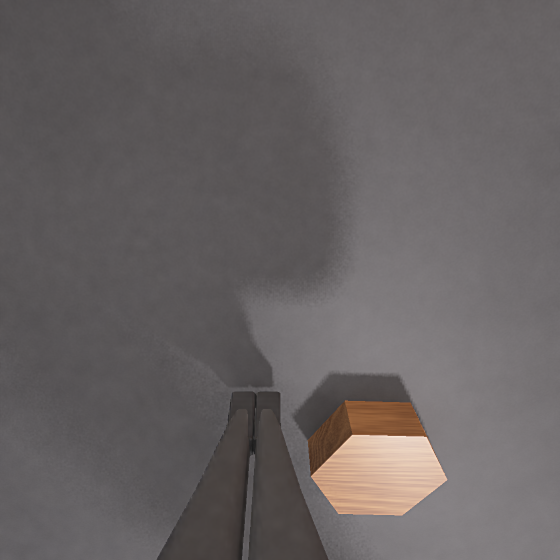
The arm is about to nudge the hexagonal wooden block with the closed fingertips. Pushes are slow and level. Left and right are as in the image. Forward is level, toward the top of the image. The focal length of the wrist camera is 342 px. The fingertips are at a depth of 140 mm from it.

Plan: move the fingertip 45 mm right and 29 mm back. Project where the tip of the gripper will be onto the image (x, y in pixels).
(360, 449)

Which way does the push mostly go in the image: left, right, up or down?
right

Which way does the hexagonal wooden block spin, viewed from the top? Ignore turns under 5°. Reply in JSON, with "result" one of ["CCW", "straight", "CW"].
{"result": "straight"}

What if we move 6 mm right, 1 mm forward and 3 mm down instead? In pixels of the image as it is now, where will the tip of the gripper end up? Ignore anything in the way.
(271, 392)

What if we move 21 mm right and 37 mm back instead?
(304, 461)

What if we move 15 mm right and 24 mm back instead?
(292, 441)
